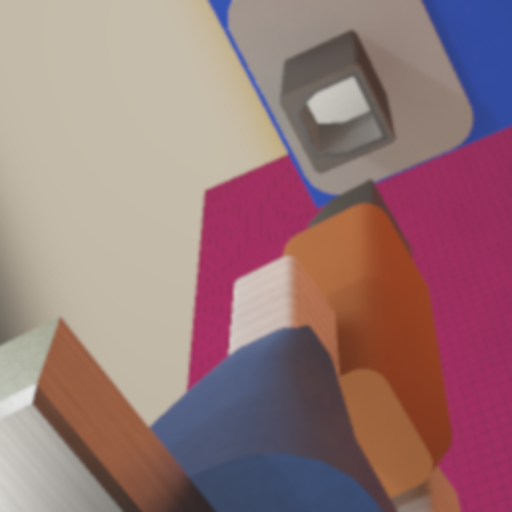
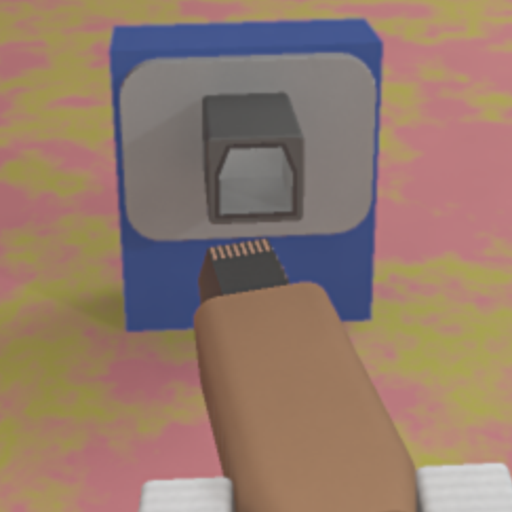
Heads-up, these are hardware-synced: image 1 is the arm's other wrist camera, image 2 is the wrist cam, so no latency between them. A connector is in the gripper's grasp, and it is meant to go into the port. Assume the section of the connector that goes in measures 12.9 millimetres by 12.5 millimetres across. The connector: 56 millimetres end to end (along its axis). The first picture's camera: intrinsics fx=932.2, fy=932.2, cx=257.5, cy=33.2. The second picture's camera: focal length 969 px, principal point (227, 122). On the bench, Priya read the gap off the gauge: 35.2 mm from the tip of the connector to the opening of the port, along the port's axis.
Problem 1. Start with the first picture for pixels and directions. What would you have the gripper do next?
Swing the connector's tail end 2° right and 6° farther from the camera, pivoting on its leading end. Roll it 4° clockwise, as seen from its tail end. Shift the connector 2.0 mm left and 5.1 mm closer to the camera. Then guide it straight in.
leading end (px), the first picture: (356, 229)
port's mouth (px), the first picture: (337, 120)
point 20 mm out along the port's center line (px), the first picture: (339, 162)
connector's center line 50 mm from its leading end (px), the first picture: (354, 407)
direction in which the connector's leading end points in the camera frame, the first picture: [0.11, -0.17, 0.98]
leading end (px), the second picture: (240, 278)
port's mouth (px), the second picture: (256, 180)
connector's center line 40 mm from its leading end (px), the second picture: (306, 456)
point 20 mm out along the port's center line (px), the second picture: (266, 230)
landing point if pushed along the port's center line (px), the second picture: (226, 182)
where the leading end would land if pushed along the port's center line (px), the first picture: (349, 144)
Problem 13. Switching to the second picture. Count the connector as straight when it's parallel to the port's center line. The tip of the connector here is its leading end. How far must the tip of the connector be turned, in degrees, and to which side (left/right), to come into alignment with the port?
6 degrees, right
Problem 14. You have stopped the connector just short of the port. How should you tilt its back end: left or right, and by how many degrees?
Left, 6°
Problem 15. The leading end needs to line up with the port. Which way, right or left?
right
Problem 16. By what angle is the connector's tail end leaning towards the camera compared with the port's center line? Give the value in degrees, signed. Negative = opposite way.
-1
